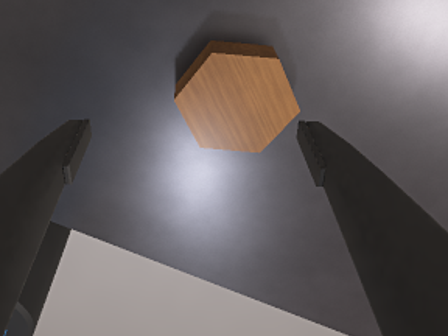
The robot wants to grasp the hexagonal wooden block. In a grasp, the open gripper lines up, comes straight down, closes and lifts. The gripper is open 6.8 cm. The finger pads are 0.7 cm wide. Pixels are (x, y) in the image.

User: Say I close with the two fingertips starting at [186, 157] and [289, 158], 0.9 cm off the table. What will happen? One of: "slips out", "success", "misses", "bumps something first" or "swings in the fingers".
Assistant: misses
